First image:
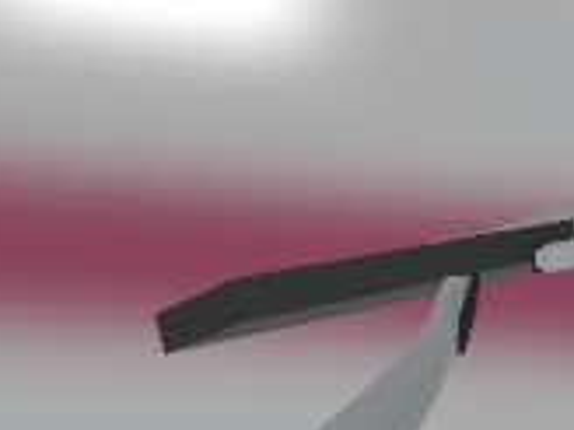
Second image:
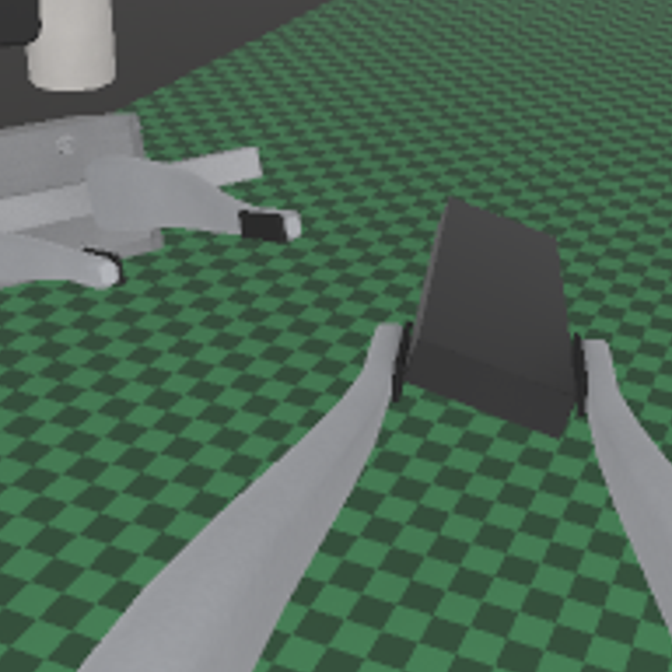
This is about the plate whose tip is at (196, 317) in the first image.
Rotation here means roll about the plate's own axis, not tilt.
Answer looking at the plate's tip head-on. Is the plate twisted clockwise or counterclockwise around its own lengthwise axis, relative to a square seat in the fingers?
counterclockwise
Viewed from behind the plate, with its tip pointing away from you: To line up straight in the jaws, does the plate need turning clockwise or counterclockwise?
counterclockwise
